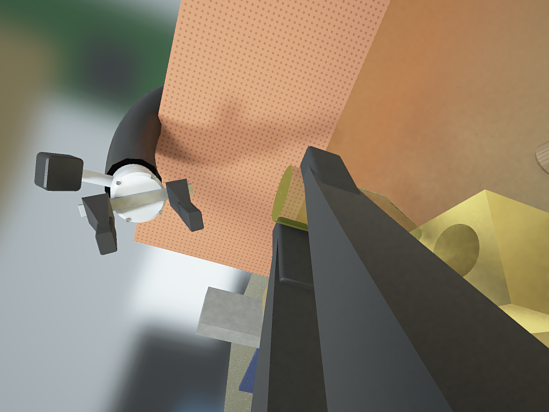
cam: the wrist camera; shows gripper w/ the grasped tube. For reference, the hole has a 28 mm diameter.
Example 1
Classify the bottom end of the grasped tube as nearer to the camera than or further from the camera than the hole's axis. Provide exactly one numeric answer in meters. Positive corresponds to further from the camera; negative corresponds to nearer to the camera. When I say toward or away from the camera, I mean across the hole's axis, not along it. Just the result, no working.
+0.0044
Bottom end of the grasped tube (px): [417, 234]
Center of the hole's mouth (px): [454, 251]
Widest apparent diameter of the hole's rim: 57 px
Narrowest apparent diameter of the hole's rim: 44 px
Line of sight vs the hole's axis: 49°
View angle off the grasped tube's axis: 54°
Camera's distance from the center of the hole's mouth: 17.4 cm
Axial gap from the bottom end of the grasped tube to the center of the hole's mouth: 0.0187 m
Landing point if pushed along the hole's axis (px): [449, 245]
